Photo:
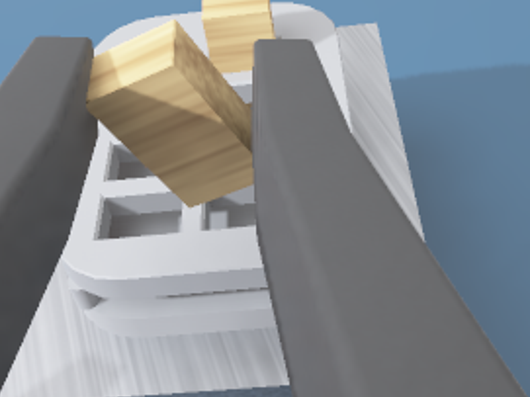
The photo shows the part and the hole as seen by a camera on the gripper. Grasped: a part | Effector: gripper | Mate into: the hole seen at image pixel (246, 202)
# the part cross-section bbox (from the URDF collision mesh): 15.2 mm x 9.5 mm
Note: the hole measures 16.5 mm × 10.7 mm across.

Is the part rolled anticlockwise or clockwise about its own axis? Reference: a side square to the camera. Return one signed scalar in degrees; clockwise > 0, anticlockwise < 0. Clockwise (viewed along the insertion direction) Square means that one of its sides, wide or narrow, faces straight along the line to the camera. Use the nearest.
31
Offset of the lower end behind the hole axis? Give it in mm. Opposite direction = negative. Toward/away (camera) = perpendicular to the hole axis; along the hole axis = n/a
-14.4
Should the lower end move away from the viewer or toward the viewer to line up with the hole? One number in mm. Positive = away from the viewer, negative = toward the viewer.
14.4
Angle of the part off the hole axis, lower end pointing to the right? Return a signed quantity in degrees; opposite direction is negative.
22
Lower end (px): (230, 170)
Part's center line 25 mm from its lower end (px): (143, 77)
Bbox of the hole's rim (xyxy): [203, 178, 289, 228]
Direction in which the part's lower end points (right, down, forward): [0.50, 0.62, 0.60]
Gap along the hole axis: 24.7 mm
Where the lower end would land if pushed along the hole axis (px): (250, 263)
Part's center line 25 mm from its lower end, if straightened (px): (204, 52)
